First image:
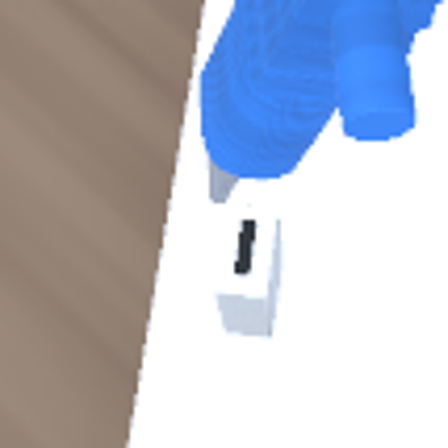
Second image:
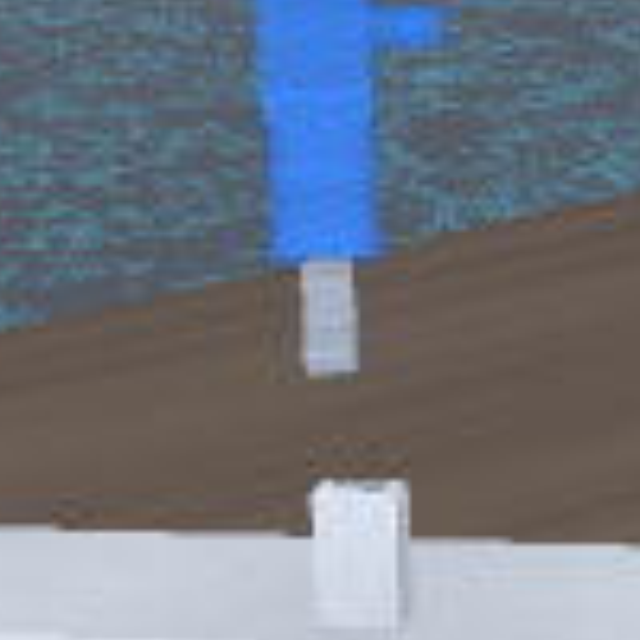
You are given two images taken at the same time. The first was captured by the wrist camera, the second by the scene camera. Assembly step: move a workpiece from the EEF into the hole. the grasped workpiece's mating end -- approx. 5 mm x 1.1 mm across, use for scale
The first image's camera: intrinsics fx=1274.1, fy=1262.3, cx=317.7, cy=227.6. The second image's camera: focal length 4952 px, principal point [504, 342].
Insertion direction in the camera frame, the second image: [0.04, 0.97, 0.24]
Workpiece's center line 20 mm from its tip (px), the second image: [322, 171]
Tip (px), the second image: [331, 373]
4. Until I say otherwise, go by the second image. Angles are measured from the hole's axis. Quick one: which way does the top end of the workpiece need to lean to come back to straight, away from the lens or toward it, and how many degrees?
Toward the lens, 19°
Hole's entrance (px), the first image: [245, 247]
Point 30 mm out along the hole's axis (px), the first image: [219, 99]
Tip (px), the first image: [215, 177]
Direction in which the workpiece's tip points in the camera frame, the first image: [-0.31, 0.38, 0.87]
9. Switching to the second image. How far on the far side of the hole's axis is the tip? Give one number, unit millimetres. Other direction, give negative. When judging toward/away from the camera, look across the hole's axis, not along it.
-1
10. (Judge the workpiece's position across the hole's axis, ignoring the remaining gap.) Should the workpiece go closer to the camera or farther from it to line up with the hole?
Farther
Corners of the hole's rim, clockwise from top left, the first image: [241, 219], [257, 221], [249, 276], [233, 274]
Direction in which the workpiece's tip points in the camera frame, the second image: [0.05, 1.00, -0.09]
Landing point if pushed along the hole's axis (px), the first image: [225, 228]
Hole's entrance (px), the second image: [359, 485]
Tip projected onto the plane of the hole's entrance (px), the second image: [337, 490]
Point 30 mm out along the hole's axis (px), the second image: [343, 191]
